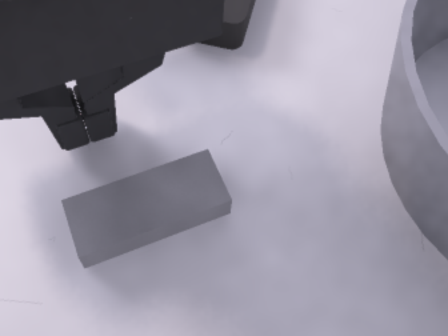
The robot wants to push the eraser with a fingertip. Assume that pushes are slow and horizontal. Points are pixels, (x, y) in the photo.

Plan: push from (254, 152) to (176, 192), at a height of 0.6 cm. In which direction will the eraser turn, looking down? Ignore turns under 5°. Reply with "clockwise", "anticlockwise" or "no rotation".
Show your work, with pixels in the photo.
In the photo, it goes mostly left.
The center of mass is at (148, 207).
The push's line passes through the center of mass.
Pushing left, through the center of mass, slides it with almost no turn.
Answer: no rotation
